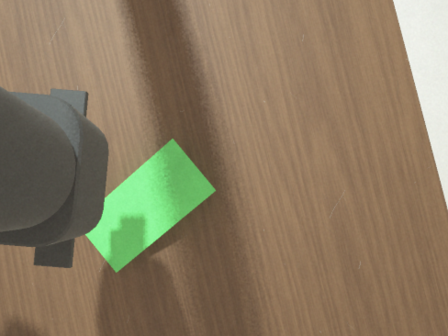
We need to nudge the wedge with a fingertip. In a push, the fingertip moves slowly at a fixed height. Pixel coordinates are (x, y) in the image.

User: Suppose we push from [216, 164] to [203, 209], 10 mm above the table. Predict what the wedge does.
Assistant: It slides, and turns clockwise by about 25° (seen from above).
